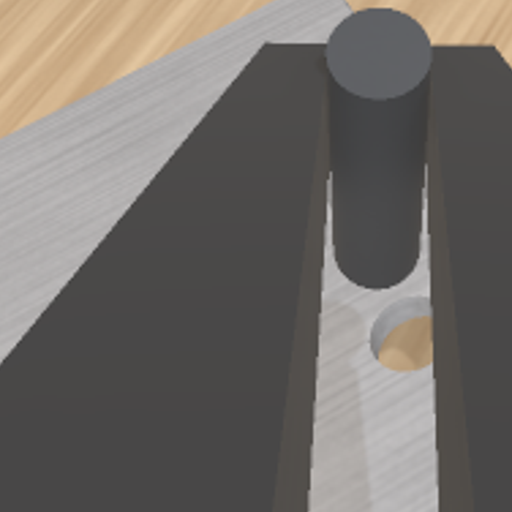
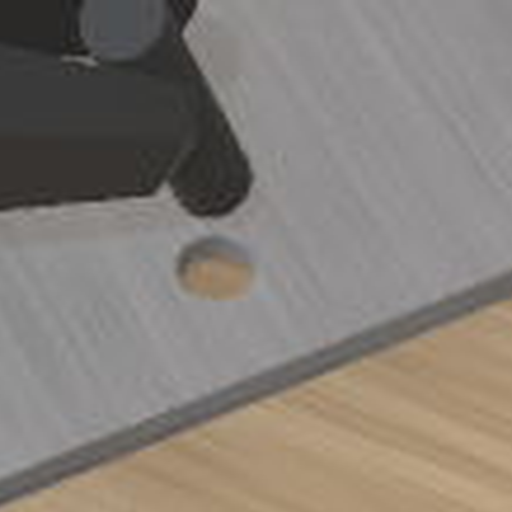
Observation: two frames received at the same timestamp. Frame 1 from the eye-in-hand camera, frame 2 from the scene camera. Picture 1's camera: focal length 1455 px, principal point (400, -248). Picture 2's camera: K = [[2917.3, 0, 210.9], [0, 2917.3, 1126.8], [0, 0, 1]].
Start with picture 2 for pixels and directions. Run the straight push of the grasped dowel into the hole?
Not yet. Tilt the grasped dowel's rear end 14° to the right and 15° further from the camera, pivoting on its tip. Then slide it straight in.
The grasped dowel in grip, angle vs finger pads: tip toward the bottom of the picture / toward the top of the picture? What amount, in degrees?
0°
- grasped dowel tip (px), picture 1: (376, 246)
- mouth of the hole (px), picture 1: (411, 333)
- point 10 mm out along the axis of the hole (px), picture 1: (384, 265)
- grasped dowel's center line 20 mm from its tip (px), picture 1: (378, 135)
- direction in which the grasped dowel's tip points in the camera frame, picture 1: [-0.02, 0.69, 0.72]
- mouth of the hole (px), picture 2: (215, 267)
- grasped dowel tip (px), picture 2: (213, 180)
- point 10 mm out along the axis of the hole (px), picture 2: (214, 200)
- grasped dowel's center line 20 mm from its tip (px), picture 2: (159, 84)
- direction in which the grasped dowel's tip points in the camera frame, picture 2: [0.25, 0.13, 0.96]
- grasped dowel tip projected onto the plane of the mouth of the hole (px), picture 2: (214, 267)
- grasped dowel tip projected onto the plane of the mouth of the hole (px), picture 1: (411, 334)
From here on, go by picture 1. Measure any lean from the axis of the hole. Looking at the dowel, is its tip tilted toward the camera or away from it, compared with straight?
away
